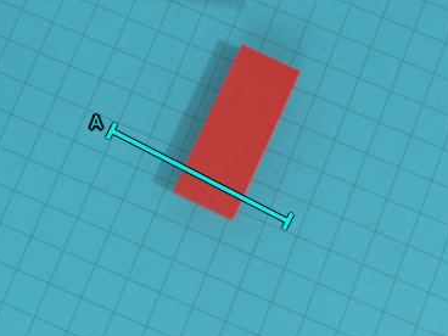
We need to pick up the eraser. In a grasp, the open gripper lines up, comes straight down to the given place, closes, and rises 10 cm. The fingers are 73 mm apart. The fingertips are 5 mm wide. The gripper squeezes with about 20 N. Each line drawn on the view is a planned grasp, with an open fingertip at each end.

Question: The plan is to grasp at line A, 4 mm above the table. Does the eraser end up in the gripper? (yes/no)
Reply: yes
